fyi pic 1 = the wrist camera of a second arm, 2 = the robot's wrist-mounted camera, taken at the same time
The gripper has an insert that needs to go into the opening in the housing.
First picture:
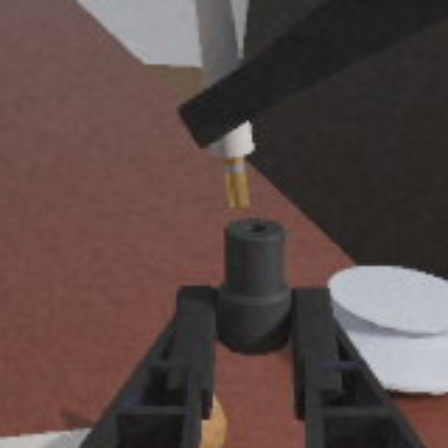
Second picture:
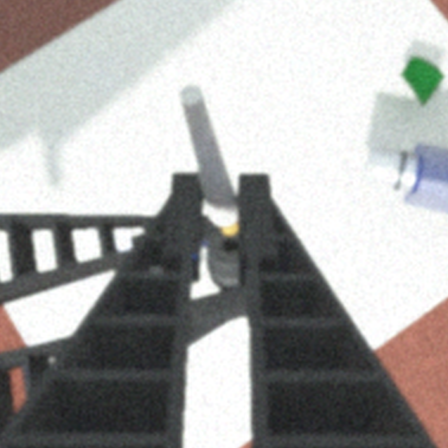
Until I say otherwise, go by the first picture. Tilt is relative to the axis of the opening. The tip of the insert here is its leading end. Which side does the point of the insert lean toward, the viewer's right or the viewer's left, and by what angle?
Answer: The viewer's right, 7°

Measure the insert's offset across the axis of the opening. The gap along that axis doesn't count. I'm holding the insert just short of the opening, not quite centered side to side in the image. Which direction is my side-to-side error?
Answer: Leftward.

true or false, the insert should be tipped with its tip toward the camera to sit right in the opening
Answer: true

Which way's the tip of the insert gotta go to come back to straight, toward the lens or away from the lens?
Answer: Toward

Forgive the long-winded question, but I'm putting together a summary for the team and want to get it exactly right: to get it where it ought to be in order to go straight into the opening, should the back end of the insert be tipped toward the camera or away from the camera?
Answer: Away

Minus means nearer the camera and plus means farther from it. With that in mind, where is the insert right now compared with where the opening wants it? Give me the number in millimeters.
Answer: +0.9 mm
